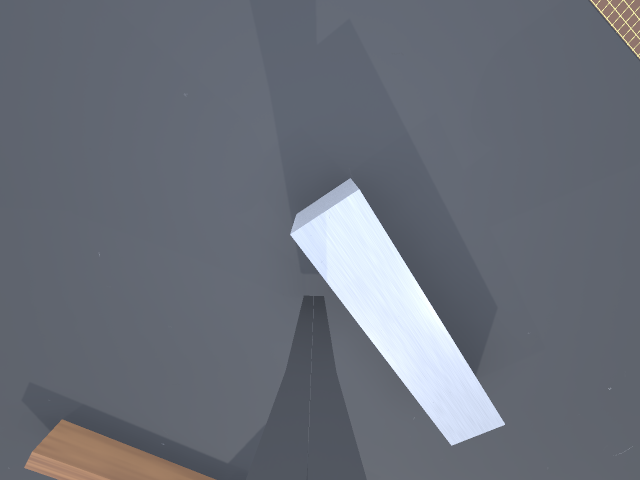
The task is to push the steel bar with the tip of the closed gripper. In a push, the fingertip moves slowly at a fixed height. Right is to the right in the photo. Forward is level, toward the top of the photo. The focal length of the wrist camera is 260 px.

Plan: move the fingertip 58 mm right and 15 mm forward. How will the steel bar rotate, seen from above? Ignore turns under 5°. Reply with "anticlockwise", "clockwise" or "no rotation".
clockwise

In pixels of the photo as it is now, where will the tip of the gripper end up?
(420, 283)

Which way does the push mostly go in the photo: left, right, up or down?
right

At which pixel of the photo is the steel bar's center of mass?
(405, 324)

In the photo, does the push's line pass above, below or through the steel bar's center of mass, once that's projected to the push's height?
Above it

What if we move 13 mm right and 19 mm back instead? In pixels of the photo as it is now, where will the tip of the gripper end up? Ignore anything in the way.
(336, 334)
